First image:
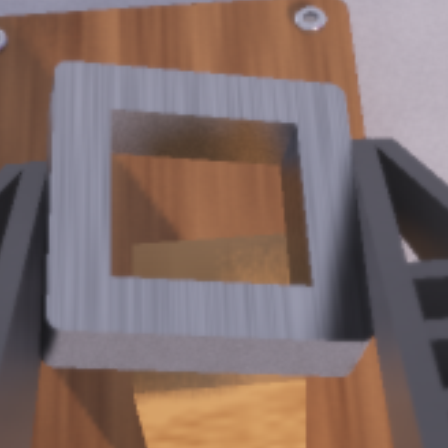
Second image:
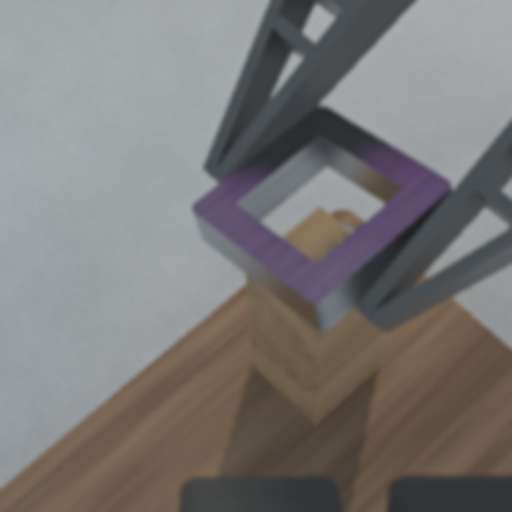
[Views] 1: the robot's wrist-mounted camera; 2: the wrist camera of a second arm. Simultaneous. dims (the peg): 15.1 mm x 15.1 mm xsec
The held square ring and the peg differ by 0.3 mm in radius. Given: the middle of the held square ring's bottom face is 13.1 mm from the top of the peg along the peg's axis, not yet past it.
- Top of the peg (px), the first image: (215, 310)
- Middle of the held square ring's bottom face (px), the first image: (195, 236)
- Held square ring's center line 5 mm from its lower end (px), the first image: (206, 204)
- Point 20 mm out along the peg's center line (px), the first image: (201, 190)
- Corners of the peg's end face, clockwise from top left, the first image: (131, 244), (292, 232), (305, 380), (133, 393)
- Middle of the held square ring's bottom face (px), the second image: (326, 227)
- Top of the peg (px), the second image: (319, 269)
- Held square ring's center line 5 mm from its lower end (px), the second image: (320, 202)
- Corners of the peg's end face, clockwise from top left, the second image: (244, 267), (319, 205), (394, 271), (318, 337)
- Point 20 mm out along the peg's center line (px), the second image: (322, 194)
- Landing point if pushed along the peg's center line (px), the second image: (324, 273)
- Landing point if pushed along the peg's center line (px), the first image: (205, 310)
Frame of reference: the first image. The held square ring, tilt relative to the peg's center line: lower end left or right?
Left
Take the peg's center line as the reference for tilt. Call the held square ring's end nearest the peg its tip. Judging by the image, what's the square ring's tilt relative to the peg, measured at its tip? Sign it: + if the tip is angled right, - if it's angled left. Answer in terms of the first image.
-14°
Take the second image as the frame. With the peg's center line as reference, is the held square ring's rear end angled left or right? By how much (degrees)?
11 deg left
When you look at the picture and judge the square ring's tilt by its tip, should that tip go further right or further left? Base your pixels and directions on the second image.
The tip should go further left.
